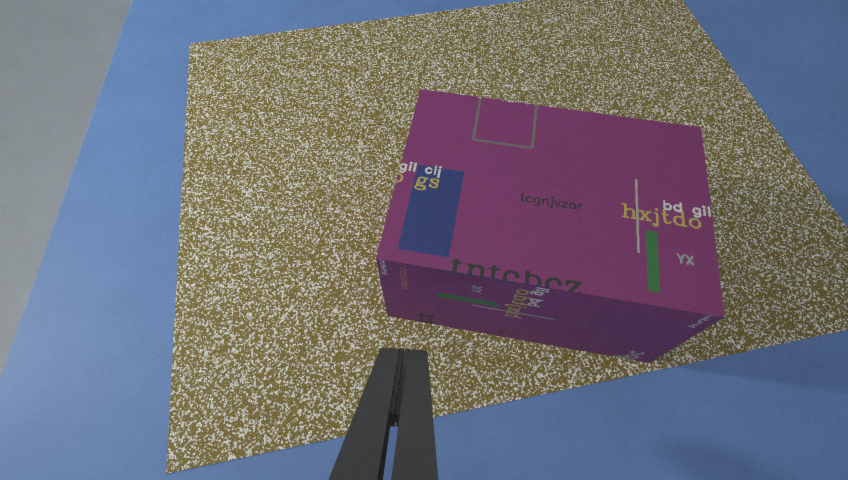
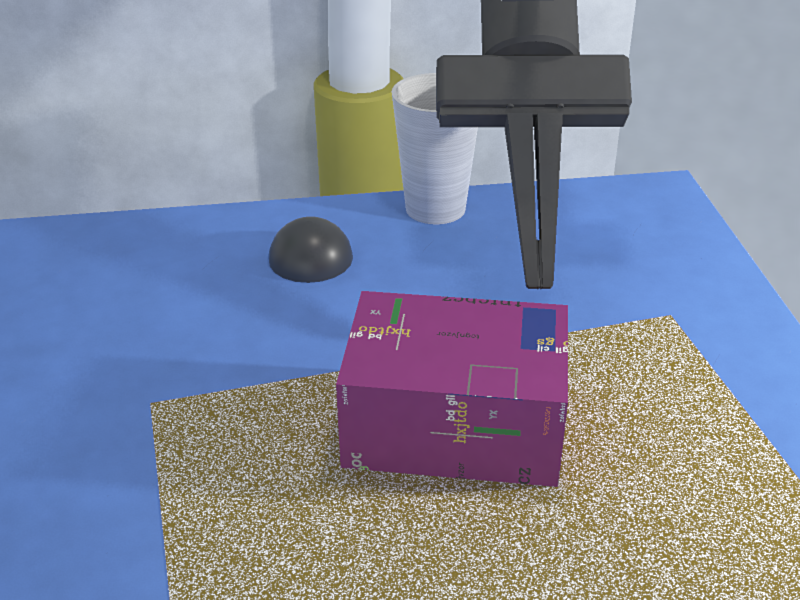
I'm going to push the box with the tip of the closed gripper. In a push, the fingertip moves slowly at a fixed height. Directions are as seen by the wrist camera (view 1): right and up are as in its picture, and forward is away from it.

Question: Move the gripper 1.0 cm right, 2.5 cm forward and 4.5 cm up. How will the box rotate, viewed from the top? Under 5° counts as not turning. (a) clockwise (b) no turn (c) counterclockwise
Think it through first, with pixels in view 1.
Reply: The push goes from (404, 354) to (430, 234).
In view 1, it goes mostly up.
The center of mass is at (535, 226). Projected to the push's height, it's at (545, 201).
The push's line passes left of the center of mass.
Pushing up, left of the center of mass, turns it clockwise.
Answer: a
